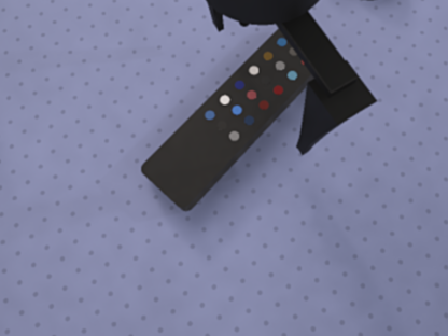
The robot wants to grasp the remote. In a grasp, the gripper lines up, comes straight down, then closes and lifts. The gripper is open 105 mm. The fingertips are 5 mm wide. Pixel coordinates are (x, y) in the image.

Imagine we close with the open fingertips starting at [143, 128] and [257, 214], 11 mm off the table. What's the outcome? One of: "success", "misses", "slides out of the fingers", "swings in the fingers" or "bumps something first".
success
